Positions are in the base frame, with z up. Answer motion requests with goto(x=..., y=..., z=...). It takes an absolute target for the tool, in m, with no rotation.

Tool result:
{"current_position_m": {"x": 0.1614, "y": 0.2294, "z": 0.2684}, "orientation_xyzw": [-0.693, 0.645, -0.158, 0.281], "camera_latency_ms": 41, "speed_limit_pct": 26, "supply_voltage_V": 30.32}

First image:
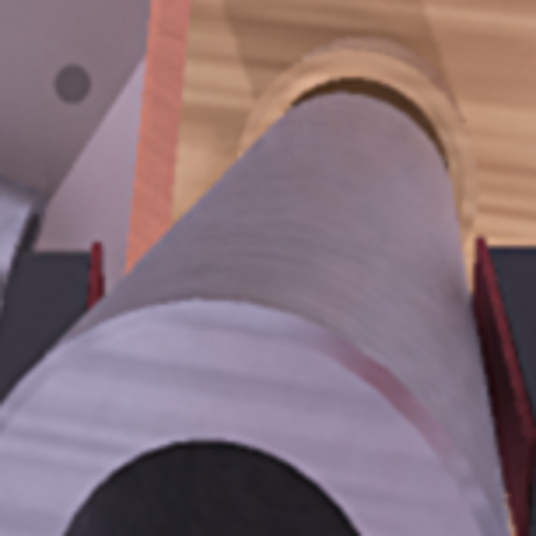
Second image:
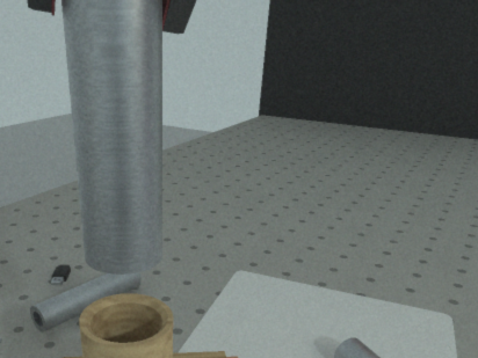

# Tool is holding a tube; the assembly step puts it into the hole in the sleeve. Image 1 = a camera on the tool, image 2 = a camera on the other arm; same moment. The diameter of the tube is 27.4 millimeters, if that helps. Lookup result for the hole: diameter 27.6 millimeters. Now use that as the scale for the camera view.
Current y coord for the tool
0.2294 m

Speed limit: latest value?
26%
